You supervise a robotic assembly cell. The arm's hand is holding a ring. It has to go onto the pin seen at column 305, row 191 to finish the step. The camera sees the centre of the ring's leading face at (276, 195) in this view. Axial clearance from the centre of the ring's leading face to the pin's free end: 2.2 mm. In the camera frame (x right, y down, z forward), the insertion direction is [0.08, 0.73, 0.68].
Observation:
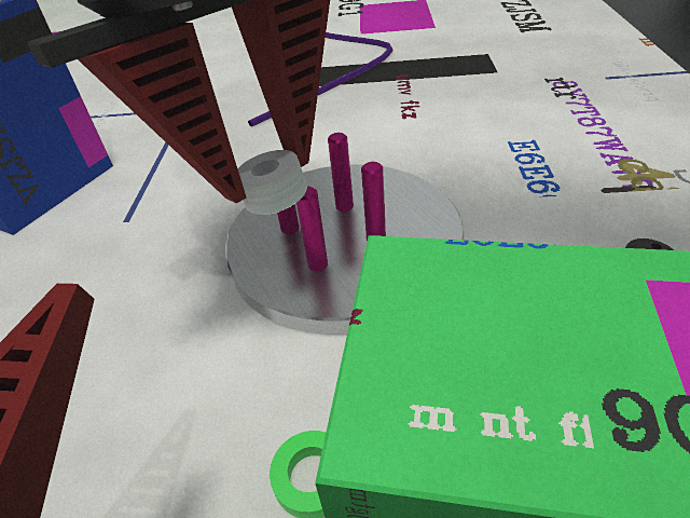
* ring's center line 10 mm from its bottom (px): (266, 171)
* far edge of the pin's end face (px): (304, 186)
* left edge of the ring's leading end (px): (245, 205)
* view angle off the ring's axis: 61 degrees
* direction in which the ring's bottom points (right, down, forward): [0.25, 0.74, 0.62]
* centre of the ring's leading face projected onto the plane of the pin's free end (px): (277, 200)
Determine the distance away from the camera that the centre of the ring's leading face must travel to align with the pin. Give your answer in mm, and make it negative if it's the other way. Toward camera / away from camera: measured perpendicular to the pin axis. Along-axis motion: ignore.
2
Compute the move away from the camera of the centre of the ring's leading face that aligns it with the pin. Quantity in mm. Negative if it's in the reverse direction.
2
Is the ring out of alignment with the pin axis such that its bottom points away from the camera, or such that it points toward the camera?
toward
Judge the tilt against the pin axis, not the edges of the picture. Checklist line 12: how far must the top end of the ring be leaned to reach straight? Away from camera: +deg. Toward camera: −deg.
-4°
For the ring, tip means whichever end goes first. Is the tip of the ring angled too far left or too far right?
Too far right
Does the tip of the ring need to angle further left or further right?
Further left
